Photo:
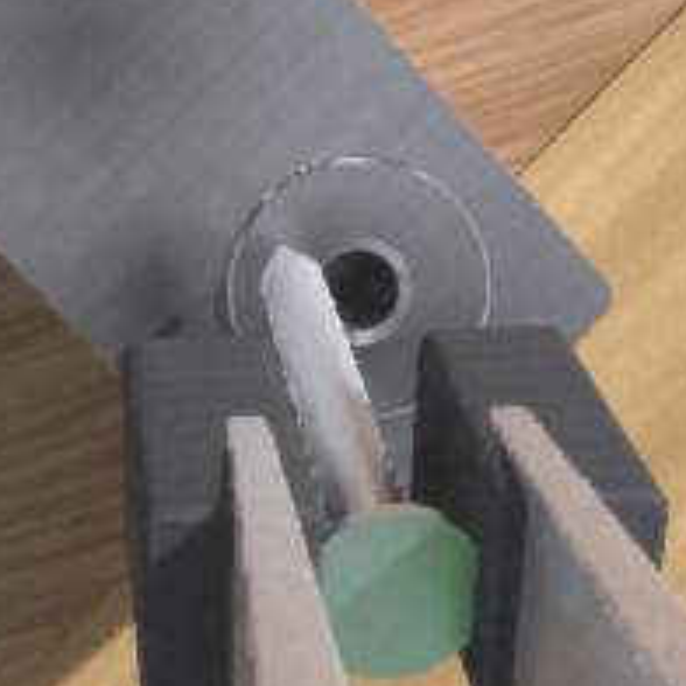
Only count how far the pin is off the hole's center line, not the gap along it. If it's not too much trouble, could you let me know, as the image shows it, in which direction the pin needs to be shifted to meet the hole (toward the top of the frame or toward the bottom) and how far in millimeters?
Toward the bottom of the frame, 4 mm

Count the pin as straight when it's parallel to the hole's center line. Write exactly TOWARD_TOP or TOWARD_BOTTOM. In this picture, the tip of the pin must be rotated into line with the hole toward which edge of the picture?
TOWARD_BOTTOM

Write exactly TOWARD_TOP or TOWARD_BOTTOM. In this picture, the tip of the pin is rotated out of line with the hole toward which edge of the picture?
TOWARD_TOP

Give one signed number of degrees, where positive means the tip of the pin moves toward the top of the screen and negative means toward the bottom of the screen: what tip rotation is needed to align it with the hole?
-15

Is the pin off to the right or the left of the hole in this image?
The left

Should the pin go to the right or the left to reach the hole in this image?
The right
